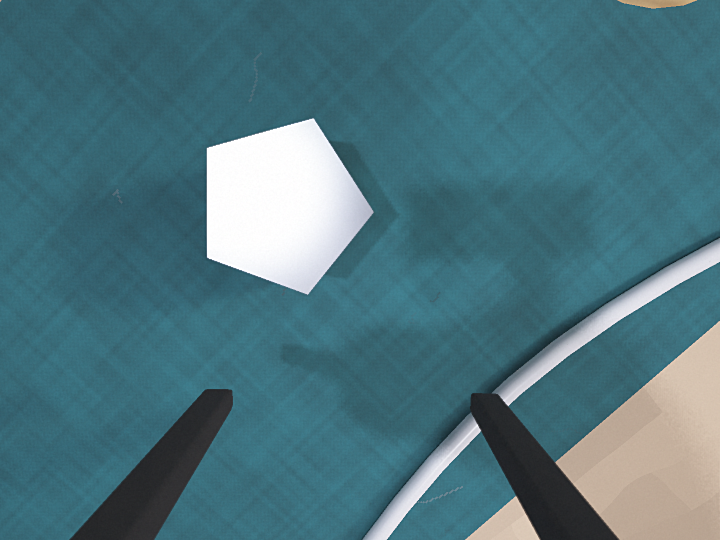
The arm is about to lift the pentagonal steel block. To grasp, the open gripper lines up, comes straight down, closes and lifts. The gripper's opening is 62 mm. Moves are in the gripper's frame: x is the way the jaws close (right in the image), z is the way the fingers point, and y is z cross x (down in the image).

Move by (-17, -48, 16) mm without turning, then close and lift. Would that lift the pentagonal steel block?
Yes
